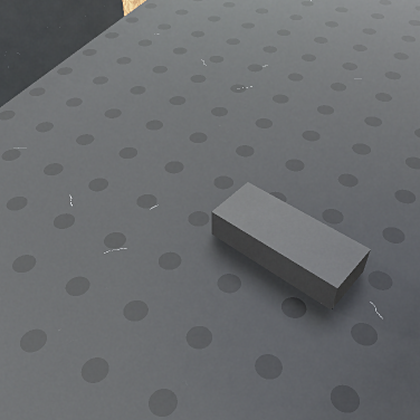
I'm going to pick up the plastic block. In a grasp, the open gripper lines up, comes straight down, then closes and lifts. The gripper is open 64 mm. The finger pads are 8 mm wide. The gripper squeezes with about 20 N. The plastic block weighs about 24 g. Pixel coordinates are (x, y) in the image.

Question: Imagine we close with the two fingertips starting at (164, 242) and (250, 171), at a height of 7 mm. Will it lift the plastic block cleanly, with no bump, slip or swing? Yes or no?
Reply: No
